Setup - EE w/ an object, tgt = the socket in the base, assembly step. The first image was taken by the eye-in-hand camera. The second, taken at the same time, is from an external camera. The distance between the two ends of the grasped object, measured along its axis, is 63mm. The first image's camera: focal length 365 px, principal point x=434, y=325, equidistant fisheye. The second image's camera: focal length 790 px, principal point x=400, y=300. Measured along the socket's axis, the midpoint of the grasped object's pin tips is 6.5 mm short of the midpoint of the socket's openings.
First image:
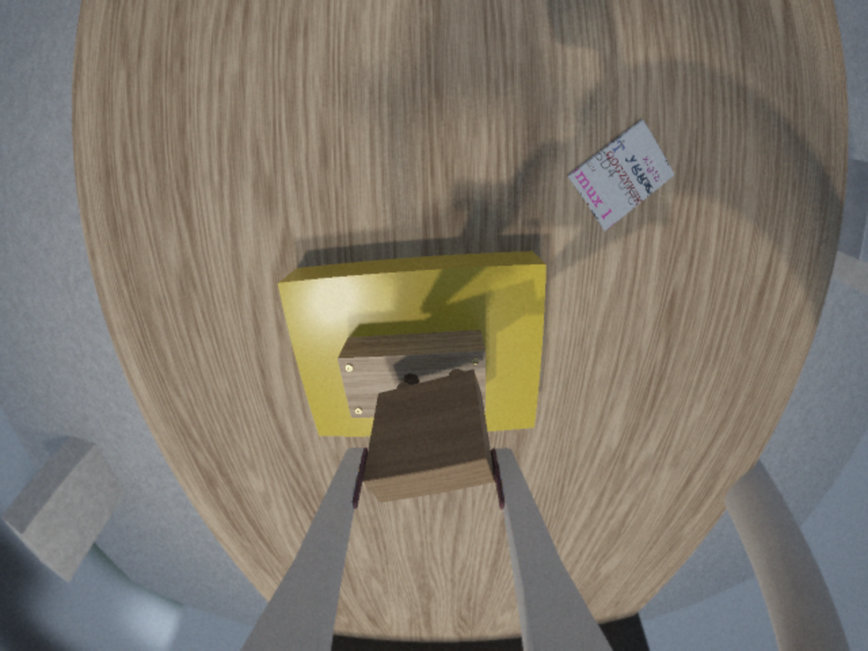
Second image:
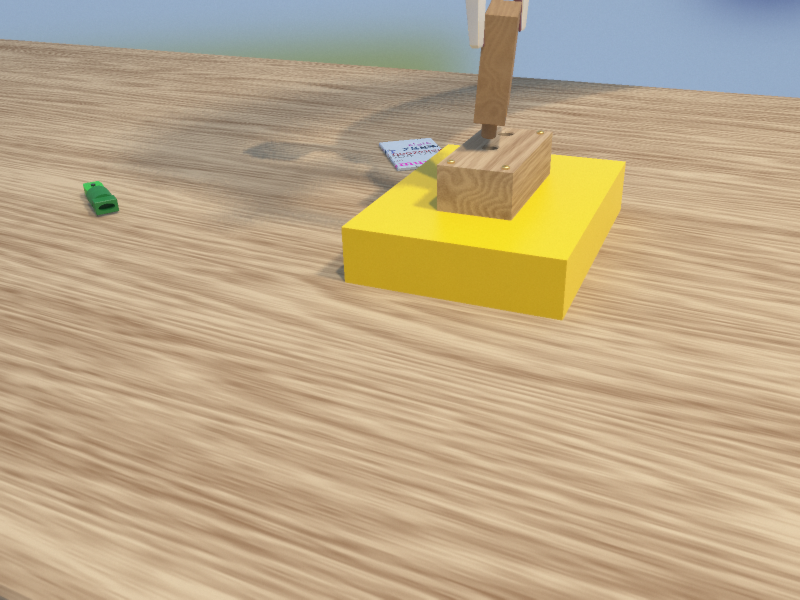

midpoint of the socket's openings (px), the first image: x=437, y=379
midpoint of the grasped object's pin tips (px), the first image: x=430, y=381
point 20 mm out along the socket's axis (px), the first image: x=436, y=402
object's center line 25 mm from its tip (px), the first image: x=429, y=415
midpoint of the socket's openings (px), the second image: x=498, y=140
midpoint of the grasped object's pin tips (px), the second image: x=490, y=129
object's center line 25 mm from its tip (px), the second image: x=495, y=82
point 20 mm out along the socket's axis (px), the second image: x=499, y=103
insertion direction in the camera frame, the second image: [0.03, 0.89, 0.46]
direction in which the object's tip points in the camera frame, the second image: [-0.06, 0.87, 0.49]
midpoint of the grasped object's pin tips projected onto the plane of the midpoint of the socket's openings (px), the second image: x=489, y=141
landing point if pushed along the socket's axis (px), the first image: x=430, y=374

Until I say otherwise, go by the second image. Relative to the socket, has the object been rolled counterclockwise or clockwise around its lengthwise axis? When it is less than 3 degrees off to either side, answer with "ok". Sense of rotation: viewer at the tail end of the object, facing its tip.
counterclockwise

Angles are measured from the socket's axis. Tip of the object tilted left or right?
Left

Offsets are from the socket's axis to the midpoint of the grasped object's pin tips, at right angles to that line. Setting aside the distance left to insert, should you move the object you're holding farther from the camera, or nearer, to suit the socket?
Farther

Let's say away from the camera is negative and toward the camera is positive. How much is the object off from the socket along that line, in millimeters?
+2 mm

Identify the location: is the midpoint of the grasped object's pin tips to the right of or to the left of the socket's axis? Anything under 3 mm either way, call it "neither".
left

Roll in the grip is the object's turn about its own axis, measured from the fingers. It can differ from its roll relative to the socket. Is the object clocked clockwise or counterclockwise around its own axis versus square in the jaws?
counterclockwise
